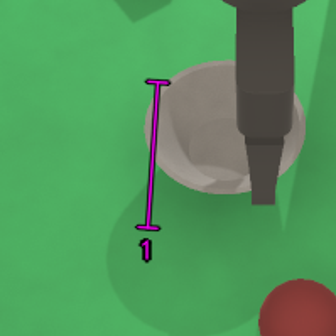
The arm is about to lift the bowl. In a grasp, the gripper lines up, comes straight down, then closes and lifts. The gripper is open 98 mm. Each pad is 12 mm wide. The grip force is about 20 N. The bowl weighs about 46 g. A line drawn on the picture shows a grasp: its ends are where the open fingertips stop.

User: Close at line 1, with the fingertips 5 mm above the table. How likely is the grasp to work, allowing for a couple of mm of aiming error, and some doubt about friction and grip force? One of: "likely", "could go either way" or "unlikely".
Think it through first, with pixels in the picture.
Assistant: Open fingertips: (147, 227) and (157, 82)
Way in: clear.
The fingers overlap it by 23 mm from their tips.
They only catch its edge, so the first finger pushes it aside.
Answer: unlikely
